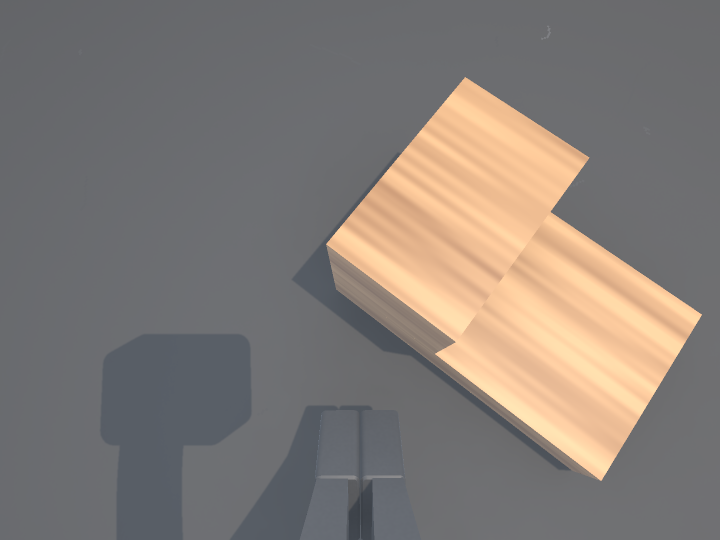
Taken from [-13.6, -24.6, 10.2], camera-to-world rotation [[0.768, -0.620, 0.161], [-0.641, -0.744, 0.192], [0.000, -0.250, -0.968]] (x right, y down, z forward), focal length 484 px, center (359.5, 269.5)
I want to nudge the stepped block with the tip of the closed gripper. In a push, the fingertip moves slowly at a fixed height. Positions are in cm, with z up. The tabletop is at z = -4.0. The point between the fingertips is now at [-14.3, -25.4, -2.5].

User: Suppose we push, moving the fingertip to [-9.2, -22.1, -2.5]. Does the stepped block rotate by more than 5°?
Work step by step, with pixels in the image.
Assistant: The push goes from [359, 440] to [424, 220].
In the image, it goes mostly up.
The center of mass is at [484, 271].
The push's line passes left of the center of mass.
Pushing up, left of the center of mass, turns it clockwise.
Answer: Yes

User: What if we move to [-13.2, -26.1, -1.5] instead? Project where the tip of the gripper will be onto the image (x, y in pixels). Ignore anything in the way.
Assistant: [413, 437]

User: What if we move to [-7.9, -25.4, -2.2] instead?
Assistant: [544, 279]

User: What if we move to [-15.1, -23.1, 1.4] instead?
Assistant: [241, 381]

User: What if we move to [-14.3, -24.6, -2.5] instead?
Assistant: [339, 414]
